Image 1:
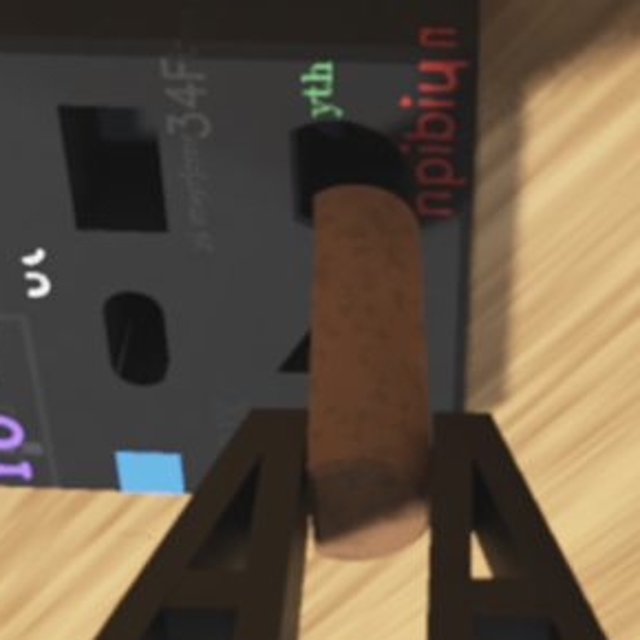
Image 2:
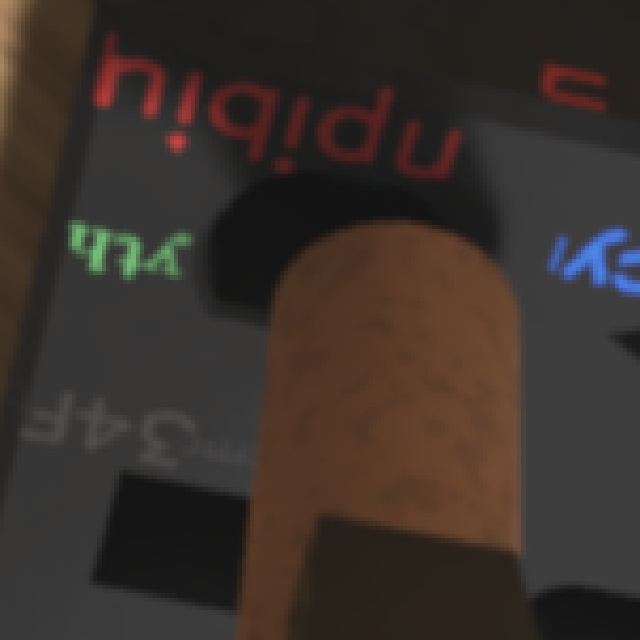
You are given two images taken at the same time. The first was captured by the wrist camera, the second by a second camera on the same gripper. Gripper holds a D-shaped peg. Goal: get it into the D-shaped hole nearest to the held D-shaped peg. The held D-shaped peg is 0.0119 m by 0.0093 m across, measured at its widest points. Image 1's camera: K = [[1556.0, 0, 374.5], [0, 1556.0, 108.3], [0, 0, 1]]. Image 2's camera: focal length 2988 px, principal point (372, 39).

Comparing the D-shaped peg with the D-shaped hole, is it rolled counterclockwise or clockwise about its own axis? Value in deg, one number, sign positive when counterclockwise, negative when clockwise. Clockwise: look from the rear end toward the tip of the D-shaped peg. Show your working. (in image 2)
Across its tip, its midline runs from (288, 291) to (502, 334)
Matched to the D-shaped hole, that would run from (289, 289) to (501, 336)
So it's rolled about 1° counterclockwise
So: 1
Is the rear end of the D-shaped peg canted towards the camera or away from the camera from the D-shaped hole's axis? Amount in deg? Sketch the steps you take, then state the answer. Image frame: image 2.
If it were straight, the D-shaped peg would be seen about 42° from end-on
It's seen about 38° from end-on
Its rear end leans 42 - 38 = 4° towards the camera, so its tip points away from the camera
So: 4° towards
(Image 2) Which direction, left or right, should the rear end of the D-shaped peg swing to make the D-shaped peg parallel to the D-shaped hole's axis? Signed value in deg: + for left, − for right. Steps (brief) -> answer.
Tip at (395, 313)
10 mm back along its center line: (388, 450)
If it were straight, that would be at (385, 460)
The difference has a component of 1.3 px right
At about 21.93 px/mm, that's 1.3 / 21.93 = 0.1 mm
Its rear end leans asin(0.1 / 10) = 1° that way, so its tip points left
So: 1
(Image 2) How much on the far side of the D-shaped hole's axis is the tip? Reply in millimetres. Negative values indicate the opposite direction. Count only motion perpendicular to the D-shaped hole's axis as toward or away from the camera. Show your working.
Image 2: tip at (395, 313), D-shaped hole at (330, 274)
Image 1: tip at (354, 230), D-shaped hole at (337, 177)
Let g be the gap along the axis, d the offset away from image 2's camera, and s the offset to the right in image 2
s ≈ 3.4 mm
In image 2 it looks 1.5 mm out along the axis: 0.66 g + 0.75 d - 0.01 s = 1.5
In image 1 it looks 2.1 mm across the axis (right is positive): -0.96 d + 0.27 s = 2.1
Solving: g = 3.7 mm, d = -1.2 mm
So: -1.2
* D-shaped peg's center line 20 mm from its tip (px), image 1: (355, 391)
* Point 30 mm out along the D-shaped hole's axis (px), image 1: (309, 424)
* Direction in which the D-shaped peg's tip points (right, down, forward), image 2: [0.04, -0.55, 0.84]
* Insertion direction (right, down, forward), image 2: [0.05, -0.60, 0.80]
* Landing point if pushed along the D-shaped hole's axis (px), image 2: (399, 262)
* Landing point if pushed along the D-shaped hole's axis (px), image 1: (357, 204)
